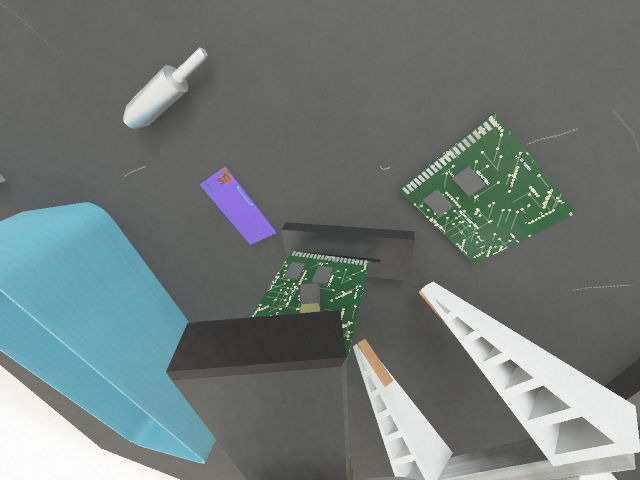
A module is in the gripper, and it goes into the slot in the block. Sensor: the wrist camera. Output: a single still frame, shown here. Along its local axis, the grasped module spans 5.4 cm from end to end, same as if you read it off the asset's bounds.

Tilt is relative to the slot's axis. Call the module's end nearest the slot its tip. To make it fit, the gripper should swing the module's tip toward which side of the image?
Left

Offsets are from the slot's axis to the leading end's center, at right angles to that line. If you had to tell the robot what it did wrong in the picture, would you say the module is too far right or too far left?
I'd say it's too far left.

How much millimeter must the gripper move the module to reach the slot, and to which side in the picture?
5.0 mm to the right

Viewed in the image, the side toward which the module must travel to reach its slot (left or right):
Right
